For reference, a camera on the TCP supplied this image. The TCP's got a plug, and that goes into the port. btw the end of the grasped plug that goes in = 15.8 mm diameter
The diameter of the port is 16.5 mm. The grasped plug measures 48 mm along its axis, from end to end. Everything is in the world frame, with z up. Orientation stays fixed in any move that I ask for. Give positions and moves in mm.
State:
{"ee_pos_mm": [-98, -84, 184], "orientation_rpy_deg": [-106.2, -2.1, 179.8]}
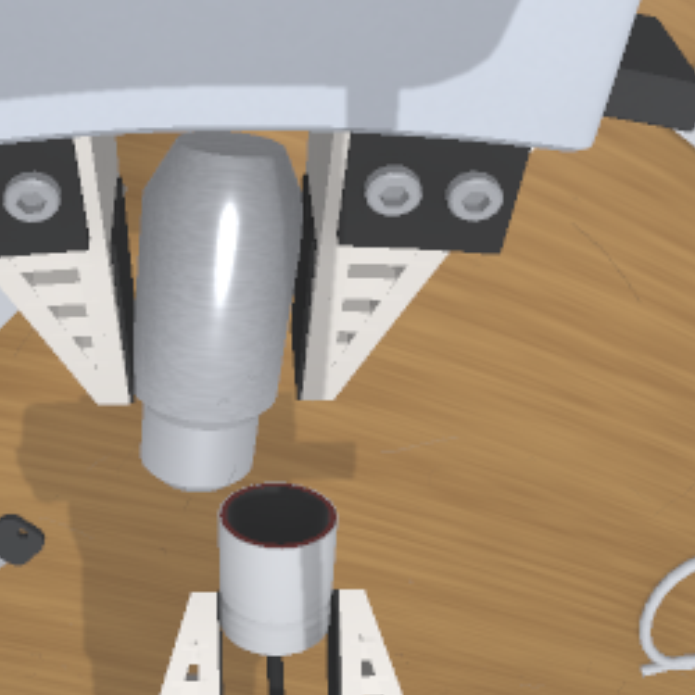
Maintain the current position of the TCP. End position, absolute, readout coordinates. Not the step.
[-98, -84, 184]

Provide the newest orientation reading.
[-106.2, -2.1, 179.8]
